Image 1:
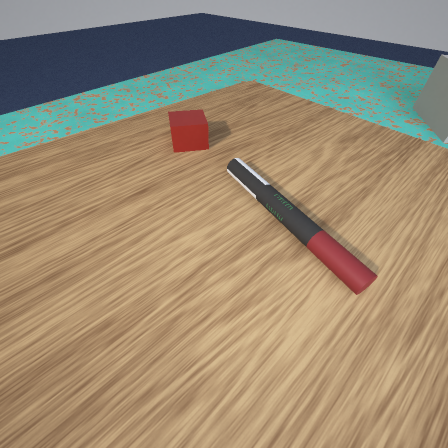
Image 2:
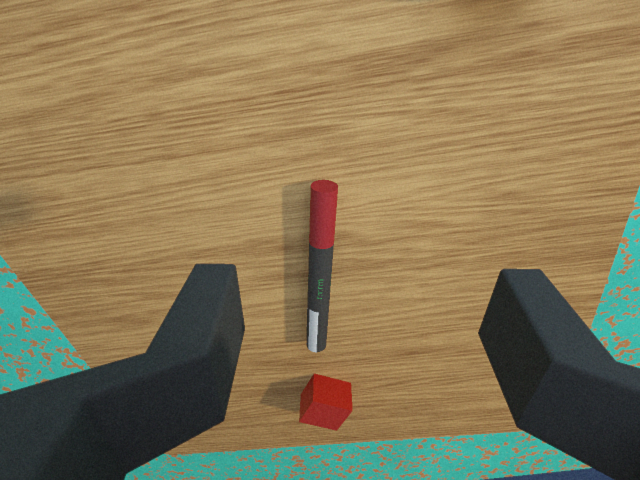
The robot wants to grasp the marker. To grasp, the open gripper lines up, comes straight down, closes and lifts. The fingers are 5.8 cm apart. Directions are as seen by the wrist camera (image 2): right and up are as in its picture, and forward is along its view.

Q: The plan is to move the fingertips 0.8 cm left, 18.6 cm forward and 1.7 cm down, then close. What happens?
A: It's held firmly, and lifts cleanly.
